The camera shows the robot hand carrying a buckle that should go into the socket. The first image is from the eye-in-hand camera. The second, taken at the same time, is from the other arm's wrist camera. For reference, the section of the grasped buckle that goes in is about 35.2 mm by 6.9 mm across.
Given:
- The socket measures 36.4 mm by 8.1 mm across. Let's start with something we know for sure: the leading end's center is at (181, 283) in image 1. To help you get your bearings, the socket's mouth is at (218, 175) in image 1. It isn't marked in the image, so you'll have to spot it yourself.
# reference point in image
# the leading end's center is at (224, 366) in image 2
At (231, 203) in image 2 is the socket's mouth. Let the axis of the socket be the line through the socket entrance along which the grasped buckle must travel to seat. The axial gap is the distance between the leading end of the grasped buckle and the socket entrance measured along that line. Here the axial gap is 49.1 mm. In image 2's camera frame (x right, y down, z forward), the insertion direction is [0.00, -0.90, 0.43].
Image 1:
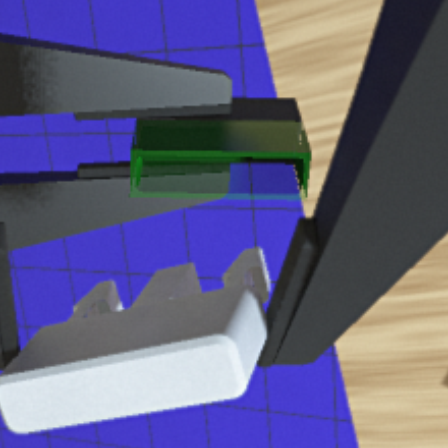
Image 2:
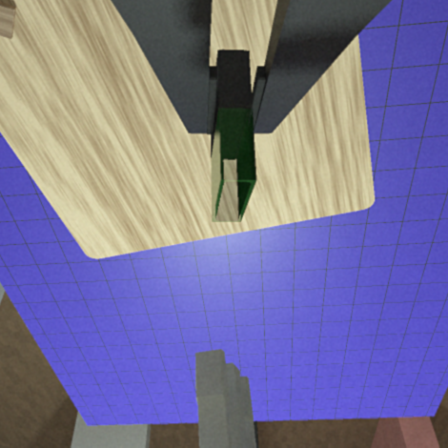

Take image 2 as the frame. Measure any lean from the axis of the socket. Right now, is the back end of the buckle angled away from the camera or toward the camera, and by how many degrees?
Toward the camera, 12 degrees

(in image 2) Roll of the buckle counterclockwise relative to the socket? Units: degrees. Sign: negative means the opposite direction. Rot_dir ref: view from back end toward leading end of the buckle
19

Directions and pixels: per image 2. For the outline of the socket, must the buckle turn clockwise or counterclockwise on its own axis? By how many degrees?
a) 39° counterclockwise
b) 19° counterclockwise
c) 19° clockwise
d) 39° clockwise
c

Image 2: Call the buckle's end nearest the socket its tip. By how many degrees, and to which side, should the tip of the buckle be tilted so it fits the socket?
4° to the right

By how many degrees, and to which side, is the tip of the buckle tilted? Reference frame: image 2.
4° to the left

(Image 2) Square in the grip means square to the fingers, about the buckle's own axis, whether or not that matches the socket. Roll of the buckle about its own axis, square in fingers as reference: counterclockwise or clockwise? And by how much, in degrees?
18° counterclockwise

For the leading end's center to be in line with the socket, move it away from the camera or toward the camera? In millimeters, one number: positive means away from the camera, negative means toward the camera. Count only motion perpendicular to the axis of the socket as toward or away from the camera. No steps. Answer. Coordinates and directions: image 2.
7.8

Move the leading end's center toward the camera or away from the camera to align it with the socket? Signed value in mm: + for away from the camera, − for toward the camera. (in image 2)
7.8

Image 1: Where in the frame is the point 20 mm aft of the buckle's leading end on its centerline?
(154, 324)

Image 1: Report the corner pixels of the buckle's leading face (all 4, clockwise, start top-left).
(96, 283), (260, 245), (270, 282), (107, 317)

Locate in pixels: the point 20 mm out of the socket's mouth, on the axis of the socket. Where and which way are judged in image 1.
(220, 206)

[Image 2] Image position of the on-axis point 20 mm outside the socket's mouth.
(233, 264)

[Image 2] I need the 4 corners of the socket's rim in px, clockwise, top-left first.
(224, 181), (252, 181), (237, 221), (215, 220)

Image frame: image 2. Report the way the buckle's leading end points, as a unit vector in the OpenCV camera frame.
[-0.05, -0.79, 0.61]

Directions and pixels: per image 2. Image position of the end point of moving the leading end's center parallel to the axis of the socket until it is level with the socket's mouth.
(220, 195)

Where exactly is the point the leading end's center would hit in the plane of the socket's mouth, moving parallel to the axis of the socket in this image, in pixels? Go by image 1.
(184, 194)

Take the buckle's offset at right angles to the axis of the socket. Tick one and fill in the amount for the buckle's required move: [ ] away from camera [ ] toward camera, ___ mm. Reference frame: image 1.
Toward camera, 3.9 mm

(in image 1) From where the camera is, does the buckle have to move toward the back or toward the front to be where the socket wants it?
front
